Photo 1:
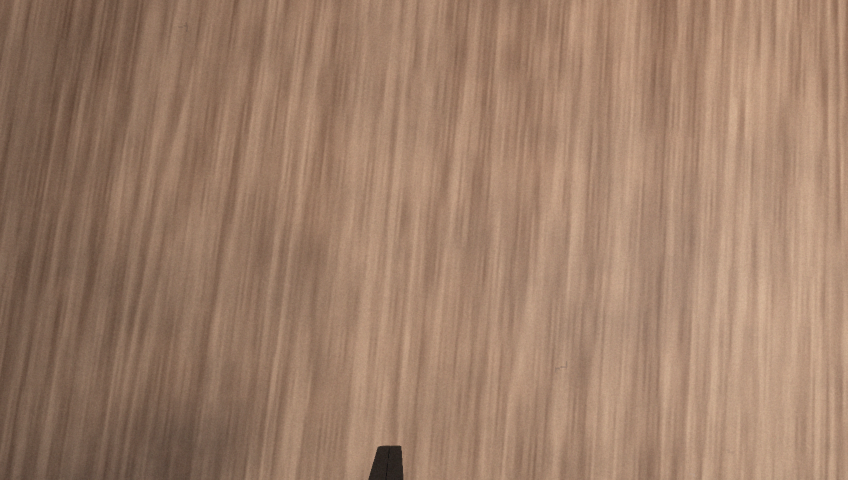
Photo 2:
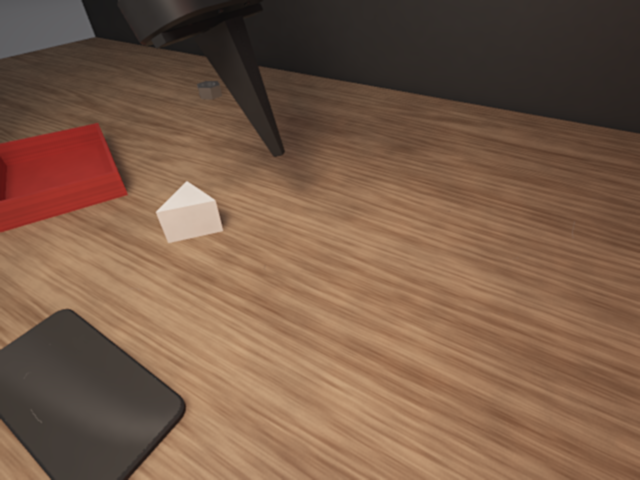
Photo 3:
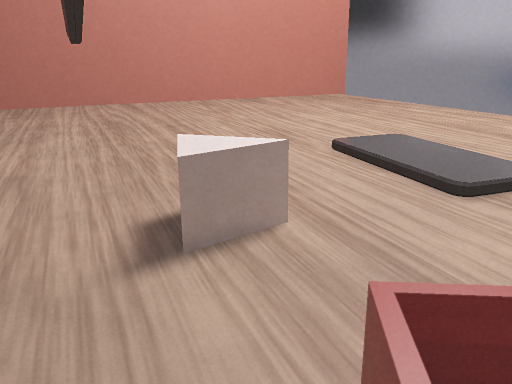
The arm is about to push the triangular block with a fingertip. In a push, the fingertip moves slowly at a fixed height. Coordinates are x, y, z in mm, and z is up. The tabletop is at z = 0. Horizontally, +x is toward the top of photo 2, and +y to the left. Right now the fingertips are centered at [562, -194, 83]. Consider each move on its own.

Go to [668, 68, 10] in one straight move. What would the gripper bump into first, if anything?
The tray

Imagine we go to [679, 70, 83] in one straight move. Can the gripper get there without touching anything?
Yes

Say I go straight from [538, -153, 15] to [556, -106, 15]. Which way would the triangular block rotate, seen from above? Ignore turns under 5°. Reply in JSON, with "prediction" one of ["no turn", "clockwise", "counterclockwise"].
{"prediction": "counterclockwise"}
